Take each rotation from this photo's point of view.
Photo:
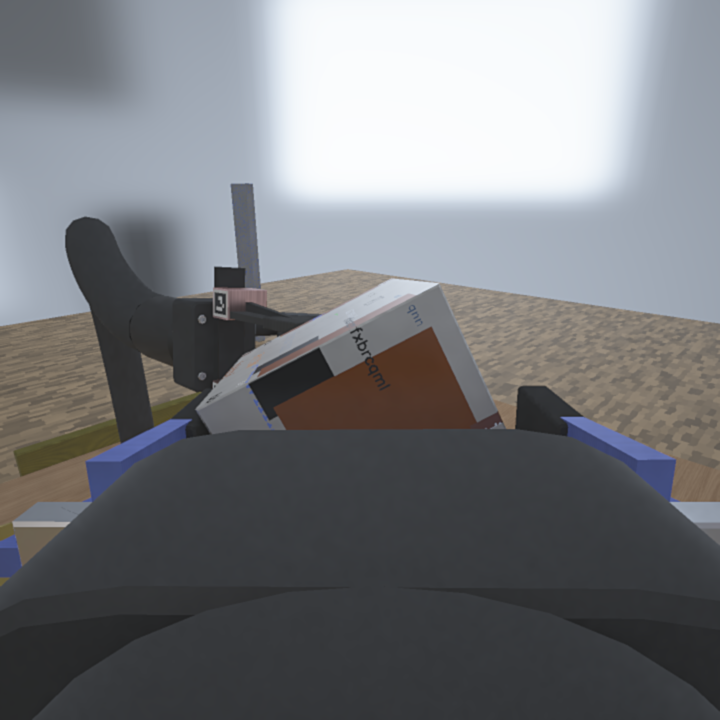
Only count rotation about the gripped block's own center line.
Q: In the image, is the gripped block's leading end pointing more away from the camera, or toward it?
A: away
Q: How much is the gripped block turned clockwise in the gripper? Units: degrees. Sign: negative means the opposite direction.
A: -26
